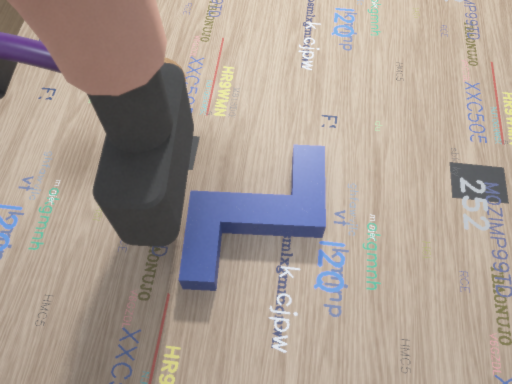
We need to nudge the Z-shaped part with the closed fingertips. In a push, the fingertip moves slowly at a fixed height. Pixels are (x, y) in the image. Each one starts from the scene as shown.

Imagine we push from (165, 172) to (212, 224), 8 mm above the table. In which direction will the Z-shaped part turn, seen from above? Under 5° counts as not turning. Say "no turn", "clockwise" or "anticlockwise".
anticlockwise

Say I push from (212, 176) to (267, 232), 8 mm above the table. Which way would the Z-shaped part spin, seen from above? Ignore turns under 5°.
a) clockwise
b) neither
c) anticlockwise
c

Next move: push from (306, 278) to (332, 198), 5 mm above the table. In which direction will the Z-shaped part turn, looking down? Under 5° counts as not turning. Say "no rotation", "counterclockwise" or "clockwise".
counterclockwise

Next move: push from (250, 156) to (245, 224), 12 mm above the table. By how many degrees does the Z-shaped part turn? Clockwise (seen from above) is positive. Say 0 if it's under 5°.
-10

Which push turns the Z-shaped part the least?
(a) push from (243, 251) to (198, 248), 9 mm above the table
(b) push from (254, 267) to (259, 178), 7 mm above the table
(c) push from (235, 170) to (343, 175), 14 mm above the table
(b)
